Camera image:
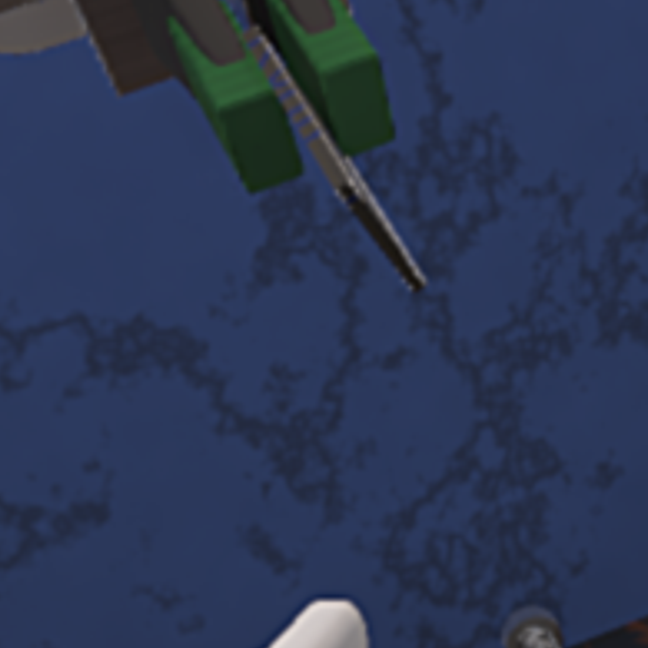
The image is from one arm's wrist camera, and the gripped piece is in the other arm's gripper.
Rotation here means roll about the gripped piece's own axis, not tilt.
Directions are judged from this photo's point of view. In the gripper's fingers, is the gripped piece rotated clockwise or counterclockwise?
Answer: counterclockwise
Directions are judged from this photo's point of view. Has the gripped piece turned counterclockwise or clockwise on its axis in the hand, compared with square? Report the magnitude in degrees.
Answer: counterclockwise, 16°
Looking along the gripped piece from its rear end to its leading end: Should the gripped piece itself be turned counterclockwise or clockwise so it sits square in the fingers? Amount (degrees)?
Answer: counterclockwise, 16°
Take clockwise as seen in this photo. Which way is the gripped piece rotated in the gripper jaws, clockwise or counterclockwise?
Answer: counterclockwise
